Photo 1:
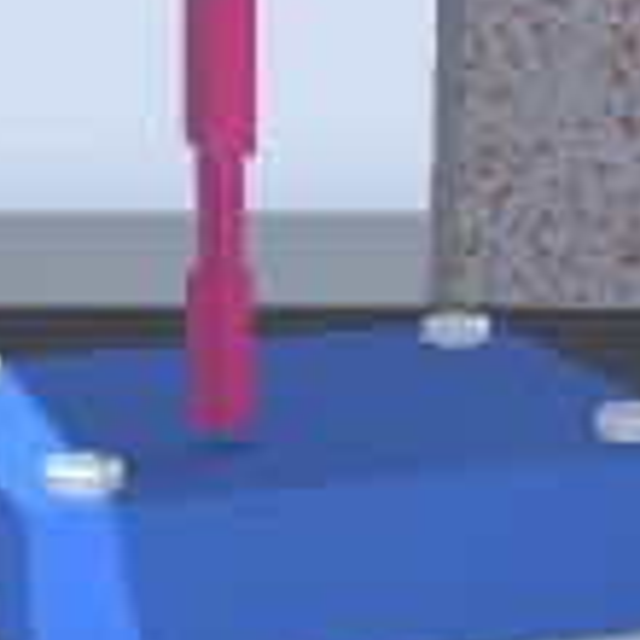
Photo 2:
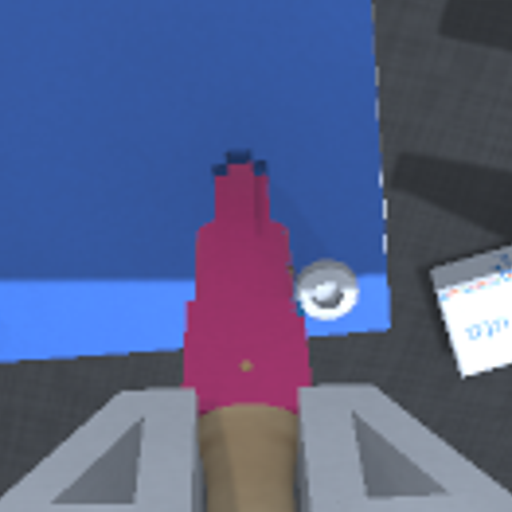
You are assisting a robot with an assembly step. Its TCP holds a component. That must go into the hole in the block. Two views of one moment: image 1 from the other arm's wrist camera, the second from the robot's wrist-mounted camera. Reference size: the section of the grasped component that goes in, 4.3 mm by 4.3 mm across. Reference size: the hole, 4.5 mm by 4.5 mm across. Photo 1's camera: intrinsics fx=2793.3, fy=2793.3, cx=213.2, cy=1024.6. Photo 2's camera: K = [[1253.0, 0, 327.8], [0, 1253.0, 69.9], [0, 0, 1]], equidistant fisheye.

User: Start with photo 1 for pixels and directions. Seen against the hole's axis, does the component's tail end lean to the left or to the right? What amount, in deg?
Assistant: 0 degrees
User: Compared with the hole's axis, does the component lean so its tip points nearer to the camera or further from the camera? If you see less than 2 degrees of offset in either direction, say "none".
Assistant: none
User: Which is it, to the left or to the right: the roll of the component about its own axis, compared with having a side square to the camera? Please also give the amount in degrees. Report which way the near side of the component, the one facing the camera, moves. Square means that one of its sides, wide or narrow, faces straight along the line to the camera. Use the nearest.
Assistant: Unclear from this view: probably between 5 degrees left and 40 degrees right. A closer look or another angle would help.
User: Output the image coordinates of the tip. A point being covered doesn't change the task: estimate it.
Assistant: (220, 422)
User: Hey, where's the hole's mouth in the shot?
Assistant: (220, 447)
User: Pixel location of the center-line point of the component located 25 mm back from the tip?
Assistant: (219, 56)
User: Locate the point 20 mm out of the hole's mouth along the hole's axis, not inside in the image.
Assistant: (218, 160)
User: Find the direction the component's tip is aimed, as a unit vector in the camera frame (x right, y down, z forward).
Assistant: [0.00, 0.90, 0.44]
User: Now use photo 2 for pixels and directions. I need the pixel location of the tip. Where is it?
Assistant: (241, 185)
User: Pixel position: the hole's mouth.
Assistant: (240, 174)
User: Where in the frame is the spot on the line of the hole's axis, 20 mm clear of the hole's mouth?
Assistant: (243, 311)
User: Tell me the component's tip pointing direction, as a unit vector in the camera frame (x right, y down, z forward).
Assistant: [-0.07, -0.41, 0.91]
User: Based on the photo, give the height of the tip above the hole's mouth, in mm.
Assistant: 1.8 mm
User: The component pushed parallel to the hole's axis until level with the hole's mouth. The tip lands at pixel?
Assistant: (241, 174)
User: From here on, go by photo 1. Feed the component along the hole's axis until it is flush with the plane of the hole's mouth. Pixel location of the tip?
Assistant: (220, 447)
